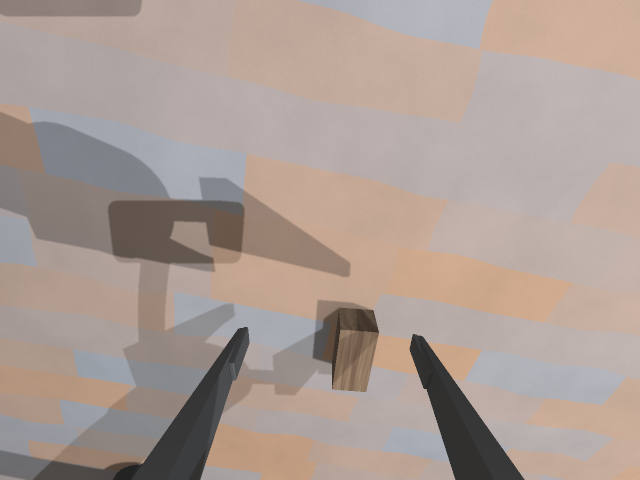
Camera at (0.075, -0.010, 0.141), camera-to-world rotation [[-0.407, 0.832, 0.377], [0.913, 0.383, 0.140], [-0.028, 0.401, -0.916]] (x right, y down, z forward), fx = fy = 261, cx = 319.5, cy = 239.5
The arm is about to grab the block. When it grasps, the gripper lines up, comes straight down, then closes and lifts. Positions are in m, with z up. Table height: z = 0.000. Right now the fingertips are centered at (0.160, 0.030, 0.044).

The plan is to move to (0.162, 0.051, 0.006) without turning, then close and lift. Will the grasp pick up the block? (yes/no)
no
